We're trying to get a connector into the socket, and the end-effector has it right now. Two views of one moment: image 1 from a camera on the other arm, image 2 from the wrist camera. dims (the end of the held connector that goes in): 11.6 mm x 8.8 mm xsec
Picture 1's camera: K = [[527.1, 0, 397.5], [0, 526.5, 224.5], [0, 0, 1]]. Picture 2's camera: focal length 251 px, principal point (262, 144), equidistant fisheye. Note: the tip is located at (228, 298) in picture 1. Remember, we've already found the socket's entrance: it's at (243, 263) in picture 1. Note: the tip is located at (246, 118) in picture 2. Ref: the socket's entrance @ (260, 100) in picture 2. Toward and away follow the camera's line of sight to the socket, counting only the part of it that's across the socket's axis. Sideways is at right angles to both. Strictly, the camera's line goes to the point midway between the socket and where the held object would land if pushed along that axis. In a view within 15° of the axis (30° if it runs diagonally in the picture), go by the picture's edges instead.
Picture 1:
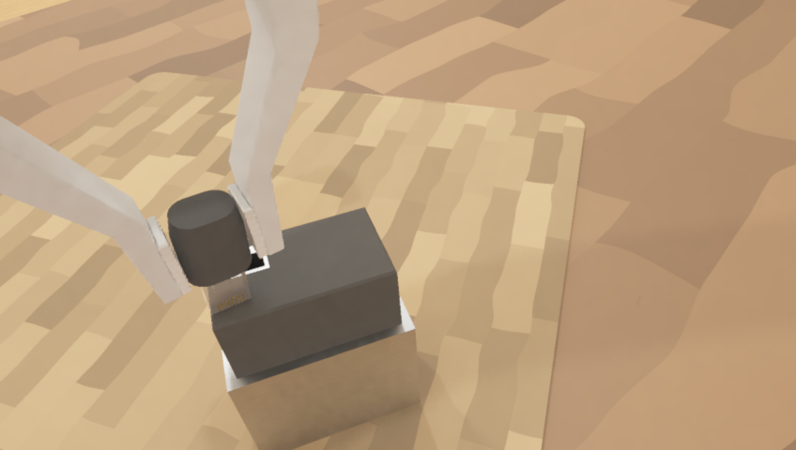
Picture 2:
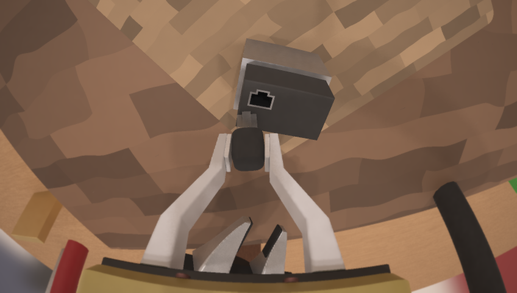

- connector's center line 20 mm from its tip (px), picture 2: (247, 141)

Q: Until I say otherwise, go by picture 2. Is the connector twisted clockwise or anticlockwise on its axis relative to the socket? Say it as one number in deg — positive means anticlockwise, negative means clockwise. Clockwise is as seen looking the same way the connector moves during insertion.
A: +13
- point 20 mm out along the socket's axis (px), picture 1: (225, 215)

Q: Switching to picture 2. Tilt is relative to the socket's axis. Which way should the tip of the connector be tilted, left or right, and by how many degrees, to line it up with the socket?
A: Right, 4 degrees

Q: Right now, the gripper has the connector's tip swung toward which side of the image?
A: Left

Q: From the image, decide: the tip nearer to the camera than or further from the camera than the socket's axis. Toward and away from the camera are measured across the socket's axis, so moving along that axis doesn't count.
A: further

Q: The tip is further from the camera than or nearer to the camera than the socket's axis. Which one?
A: further
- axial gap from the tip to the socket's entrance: 0.9 mm
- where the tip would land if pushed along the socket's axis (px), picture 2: (246, 117)
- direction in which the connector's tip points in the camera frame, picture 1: [-0.05, 0.70, 0.71]

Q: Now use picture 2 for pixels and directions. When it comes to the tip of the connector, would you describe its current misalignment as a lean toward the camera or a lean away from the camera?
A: Toward

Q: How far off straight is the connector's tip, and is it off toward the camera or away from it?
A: 6°, toward the camera
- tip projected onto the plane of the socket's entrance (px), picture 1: (229, 300)
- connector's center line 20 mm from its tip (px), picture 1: (214, 252)
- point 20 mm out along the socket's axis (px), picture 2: (261, 120)
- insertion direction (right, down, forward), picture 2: [-0.01, -0.64, 0.77]

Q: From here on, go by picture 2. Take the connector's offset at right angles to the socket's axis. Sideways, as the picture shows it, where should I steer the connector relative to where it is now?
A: Further right

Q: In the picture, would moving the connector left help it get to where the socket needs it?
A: No
